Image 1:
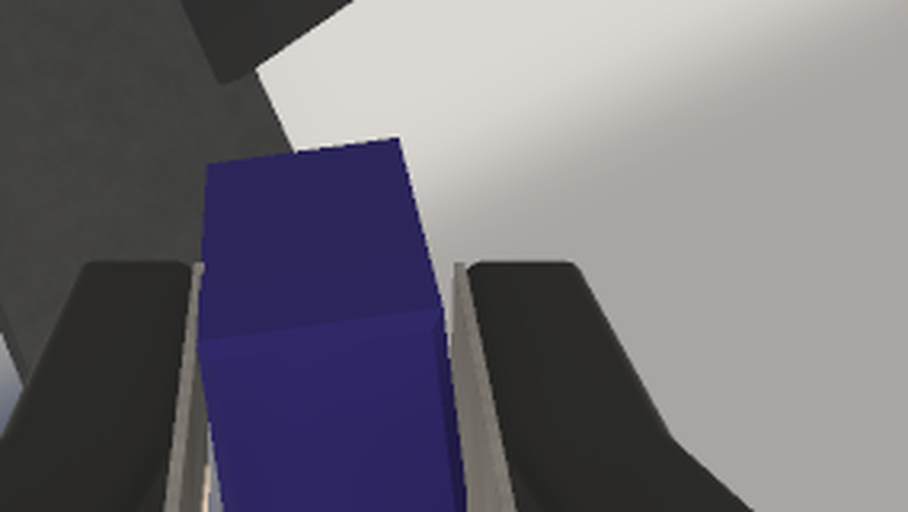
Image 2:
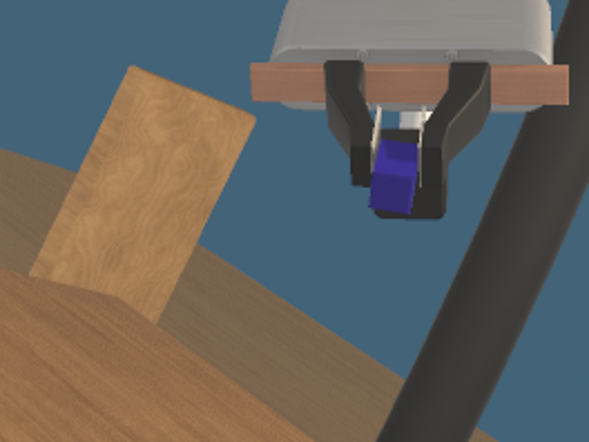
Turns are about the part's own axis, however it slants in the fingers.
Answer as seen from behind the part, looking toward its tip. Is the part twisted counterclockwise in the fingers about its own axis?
Yes

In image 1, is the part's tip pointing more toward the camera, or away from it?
Away

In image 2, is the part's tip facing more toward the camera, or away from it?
Toward
